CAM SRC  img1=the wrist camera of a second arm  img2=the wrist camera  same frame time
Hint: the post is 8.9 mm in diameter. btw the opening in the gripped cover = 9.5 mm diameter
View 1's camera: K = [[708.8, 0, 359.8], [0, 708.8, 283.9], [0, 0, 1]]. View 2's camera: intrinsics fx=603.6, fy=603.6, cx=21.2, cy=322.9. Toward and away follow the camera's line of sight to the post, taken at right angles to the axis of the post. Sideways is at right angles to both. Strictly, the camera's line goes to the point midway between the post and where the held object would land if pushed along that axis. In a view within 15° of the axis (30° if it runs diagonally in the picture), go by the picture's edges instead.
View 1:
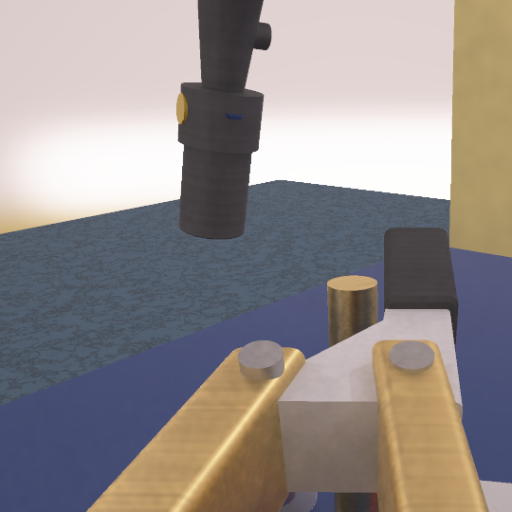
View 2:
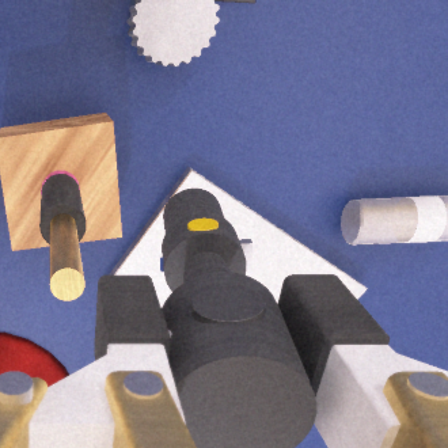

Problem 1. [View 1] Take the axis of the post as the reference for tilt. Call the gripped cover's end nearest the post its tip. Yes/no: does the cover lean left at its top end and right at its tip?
no
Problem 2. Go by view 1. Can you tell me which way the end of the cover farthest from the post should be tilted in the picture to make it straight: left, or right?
Left
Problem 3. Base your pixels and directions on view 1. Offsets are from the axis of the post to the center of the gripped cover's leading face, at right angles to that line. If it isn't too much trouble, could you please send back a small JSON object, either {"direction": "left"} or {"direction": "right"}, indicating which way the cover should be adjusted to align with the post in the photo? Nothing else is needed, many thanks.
{"direction": "right"}
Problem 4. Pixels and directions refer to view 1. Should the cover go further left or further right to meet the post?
right
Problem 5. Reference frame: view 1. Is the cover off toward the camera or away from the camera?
away from the camera
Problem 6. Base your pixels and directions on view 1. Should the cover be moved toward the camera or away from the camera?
toward the camera
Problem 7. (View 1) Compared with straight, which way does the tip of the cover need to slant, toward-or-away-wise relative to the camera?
Toward the camera
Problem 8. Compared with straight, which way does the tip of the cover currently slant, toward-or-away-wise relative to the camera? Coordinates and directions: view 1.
Away from the camera
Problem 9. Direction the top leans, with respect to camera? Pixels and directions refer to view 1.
Toward the camera.
